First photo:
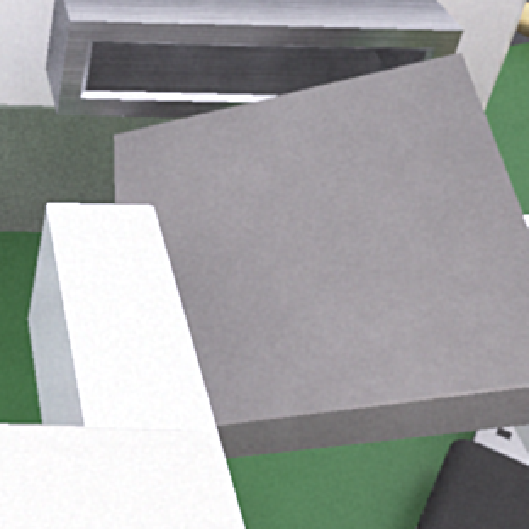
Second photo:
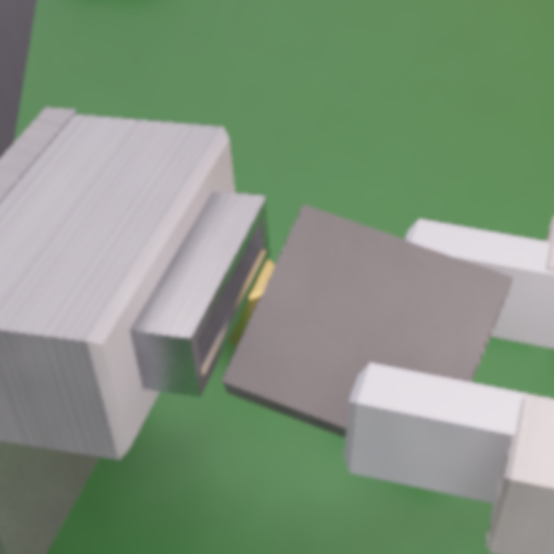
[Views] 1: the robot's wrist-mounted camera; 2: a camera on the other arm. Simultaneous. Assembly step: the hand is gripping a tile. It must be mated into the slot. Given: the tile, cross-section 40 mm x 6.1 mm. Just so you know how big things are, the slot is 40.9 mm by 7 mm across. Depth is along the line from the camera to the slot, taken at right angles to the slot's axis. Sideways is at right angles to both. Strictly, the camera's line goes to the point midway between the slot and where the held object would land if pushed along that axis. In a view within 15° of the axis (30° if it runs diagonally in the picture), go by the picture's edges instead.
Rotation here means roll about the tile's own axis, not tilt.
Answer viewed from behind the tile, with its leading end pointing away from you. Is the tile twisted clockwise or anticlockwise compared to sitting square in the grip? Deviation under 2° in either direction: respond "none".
Anticlockwise
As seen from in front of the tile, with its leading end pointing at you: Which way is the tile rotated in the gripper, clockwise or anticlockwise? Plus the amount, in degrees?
28° clockwise
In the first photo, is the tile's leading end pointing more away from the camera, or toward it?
Away
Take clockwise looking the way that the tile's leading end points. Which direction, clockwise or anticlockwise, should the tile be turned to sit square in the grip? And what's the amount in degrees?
28° clockwise
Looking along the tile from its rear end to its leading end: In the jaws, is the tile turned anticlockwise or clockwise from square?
Anticlockwise
